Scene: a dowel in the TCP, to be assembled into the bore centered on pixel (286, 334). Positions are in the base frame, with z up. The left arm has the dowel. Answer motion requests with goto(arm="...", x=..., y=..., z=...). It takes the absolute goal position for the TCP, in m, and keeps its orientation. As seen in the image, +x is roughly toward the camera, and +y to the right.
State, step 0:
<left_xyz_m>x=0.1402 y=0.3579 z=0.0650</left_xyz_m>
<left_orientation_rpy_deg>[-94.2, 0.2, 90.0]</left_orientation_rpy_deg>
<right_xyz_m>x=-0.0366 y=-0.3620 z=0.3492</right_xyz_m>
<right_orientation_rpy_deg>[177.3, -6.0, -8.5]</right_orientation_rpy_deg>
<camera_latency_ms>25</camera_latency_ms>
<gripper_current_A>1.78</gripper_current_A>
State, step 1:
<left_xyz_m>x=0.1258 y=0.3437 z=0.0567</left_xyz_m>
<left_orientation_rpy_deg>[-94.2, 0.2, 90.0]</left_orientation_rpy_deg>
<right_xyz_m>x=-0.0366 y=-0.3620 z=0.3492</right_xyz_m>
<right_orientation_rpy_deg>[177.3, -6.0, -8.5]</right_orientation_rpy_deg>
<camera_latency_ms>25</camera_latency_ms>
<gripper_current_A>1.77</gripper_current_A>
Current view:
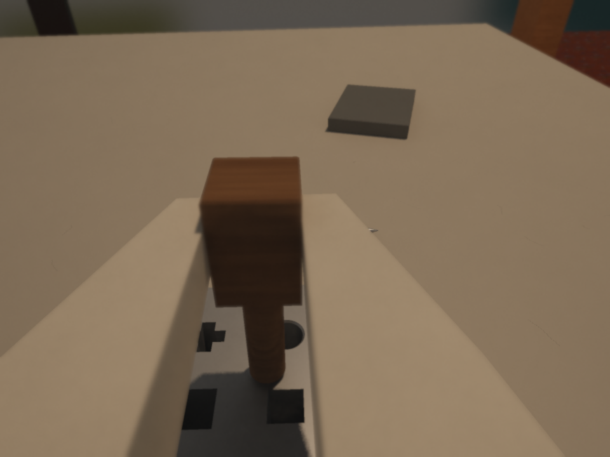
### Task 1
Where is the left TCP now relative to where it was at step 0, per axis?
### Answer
x=-0.0144 y=-0.0142 z=-0.0083
